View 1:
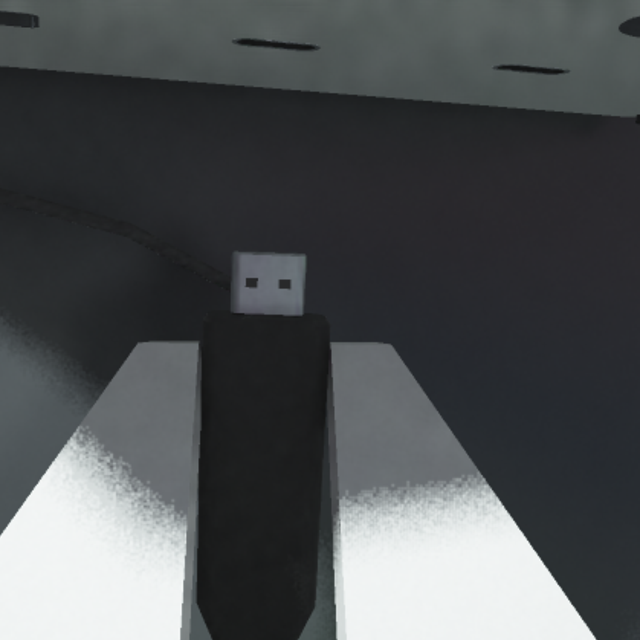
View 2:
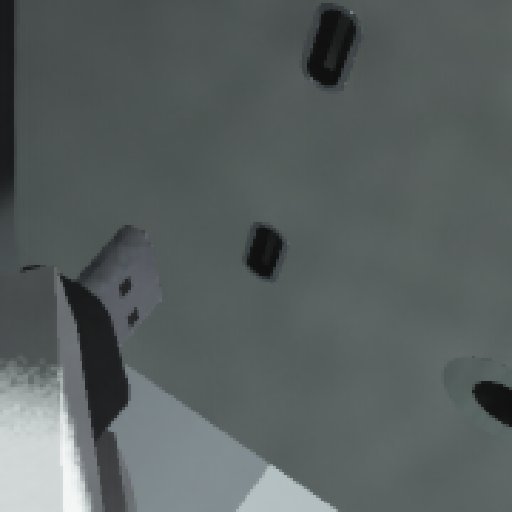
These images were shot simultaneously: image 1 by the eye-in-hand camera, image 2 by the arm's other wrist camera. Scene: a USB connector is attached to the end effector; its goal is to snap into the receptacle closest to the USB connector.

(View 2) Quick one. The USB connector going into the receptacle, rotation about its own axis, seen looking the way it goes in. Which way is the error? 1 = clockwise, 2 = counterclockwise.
2
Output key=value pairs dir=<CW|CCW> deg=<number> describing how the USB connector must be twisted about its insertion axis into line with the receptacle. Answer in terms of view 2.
dir=CW deg=15
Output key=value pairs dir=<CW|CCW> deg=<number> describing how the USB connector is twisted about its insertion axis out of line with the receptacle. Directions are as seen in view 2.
dir=CCW deg=15
